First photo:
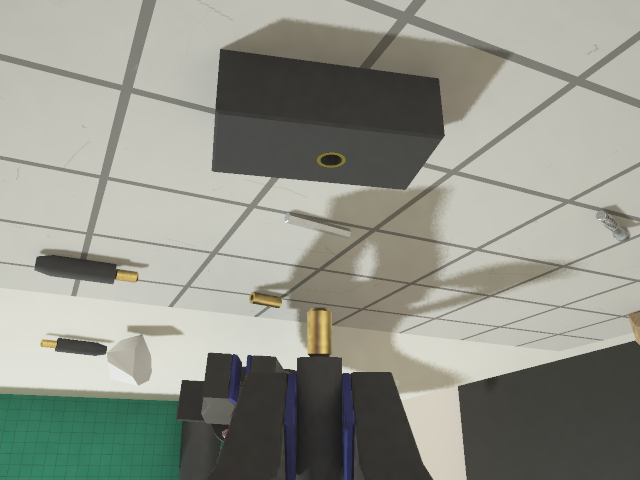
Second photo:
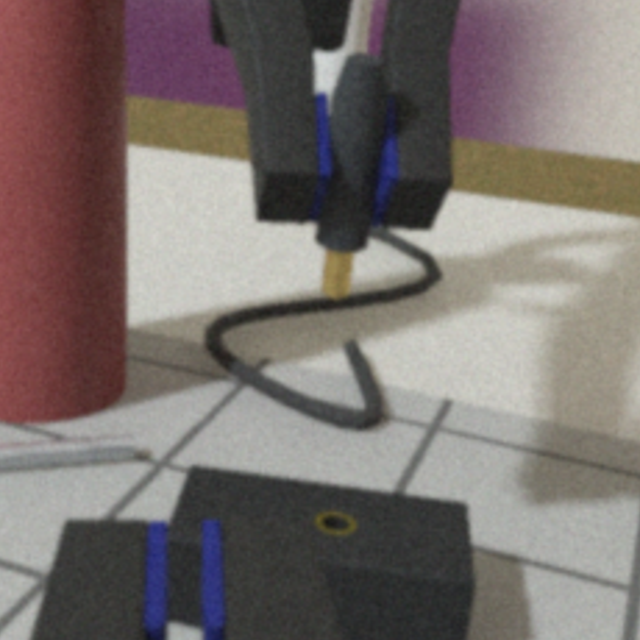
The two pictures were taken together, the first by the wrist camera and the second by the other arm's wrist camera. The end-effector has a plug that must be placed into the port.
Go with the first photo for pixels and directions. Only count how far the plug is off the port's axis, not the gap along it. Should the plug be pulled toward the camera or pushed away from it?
pushed

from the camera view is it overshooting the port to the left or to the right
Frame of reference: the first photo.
to the left

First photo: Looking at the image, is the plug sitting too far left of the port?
Yes

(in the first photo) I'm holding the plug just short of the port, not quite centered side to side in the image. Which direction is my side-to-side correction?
Rightward.

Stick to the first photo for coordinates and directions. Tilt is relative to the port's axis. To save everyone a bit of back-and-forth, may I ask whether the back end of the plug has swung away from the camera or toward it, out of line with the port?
Away

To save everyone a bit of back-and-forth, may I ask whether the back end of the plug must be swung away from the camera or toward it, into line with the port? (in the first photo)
Toward

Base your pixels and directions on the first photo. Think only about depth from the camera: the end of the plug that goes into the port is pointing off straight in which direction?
Toward the camera
